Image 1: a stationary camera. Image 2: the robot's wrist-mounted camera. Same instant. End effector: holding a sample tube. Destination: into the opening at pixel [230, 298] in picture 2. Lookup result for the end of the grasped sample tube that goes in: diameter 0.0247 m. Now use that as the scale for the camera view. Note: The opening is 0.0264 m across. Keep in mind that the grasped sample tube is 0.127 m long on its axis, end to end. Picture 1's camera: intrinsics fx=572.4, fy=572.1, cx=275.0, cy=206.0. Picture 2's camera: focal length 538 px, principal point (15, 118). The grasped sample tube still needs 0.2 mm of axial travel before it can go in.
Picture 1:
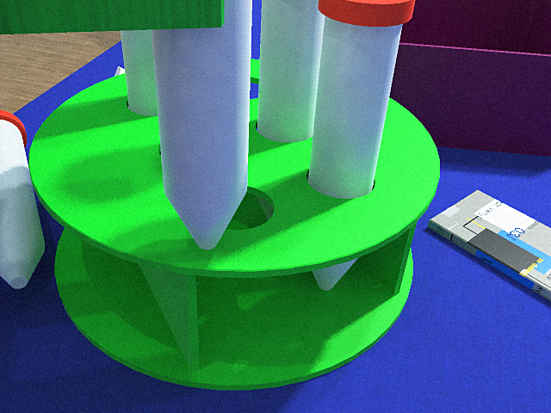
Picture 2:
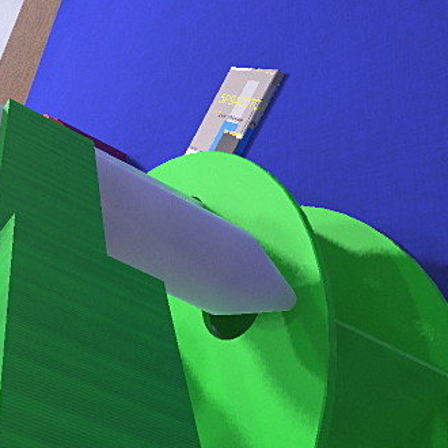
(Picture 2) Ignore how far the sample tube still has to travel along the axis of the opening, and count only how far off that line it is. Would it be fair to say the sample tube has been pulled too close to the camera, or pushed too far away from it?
pulled
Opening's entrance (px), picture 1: (237, 206)
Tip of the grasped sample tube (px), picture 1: (207, 243)
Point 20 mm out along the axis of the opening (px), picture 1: (237, 157)
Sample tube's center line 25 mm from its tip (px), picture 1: (205, 178)
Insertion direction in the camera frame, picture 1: [-0.05, 0.80, 0.59]
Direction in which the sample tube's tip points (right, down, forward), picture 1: [-0.05, 0.80, 0.59]
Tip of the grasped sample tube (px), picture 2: (287, 300)
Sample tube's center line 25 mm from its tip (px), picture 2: (217, 266)
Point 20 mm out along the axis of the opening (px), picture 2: (180, 274)
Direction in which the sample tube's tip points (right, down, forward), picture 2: [0.87, 0.44, 0.22]
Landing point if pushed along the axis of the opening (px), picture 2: (287, 300)
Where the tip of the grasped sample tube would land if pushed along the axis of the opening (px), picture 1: (207, 243)
